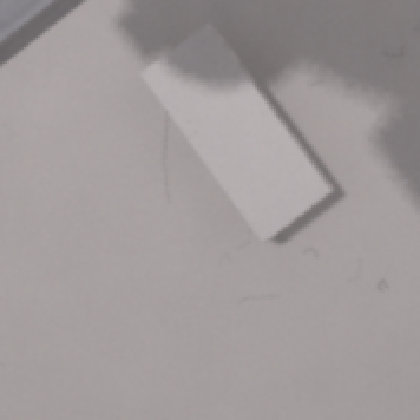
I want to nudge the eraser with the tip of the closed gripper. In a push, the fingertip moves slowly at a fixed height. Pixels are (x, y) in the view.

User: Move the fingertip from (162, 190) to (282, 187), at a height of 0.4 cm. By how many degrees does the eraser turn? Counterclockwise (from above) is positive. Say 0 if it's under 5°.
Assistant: 29
